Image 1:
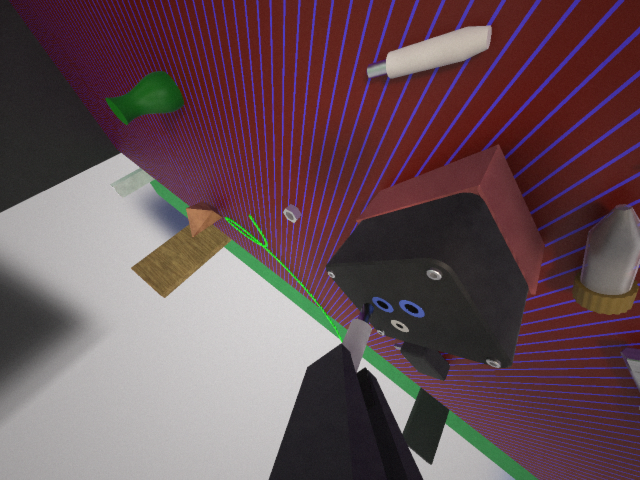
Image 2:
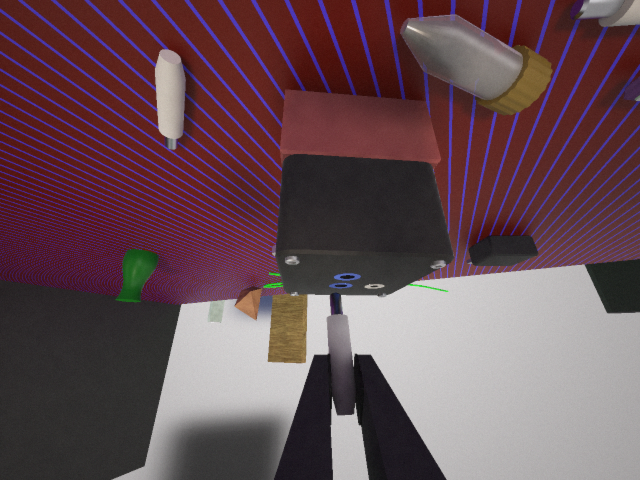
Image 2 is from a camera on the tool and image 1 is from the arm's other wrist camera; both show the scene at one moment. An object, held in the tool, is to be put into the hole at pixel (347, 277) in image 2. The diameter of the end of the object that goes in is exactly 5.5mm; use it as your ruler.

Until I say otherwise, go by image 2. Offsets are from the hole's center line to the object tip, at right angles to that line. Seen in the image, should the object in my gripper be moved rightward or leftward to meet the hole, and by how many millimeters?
Rightward, 5.5 mm

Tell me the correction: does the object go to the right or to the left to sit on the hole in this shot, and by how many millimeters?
To the right, 5.5 millimeters

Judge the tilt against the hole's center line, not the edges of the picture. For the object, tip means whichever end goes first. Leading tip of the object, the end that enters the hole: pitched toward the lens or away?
Away

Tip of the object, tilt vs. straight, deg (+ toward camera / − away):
-11°

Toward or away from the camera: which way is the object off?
Away from the camera

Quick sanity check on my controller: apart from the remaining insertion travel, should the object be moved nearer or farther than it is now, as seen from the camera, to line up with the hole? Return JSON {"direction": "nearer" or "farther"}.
{"direction": "nearer"}

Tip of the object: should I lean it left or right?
Right.
